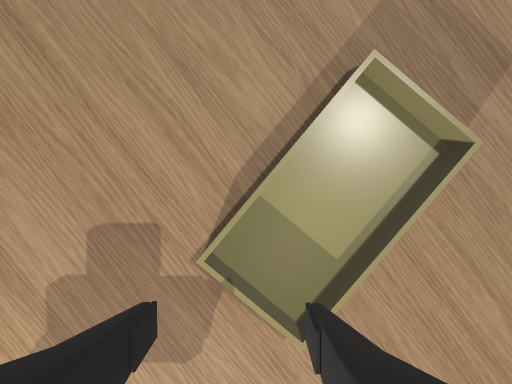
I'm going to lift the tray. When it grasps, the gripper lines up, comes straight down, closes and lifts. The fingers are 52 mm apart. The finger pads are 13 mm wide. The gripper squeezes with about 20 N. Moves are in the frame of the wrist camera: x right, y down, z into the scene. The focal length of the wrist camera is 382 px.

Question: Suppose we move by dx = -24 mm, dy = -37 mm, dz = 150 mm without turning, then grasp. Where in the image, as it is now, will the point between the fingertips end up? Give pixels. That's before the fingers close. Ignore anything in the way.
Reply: [212, 202]

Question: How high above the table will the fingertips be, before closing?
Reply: 14 mm

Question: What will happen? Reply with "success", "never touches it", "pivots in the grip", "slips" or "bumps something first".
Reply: bumps something first
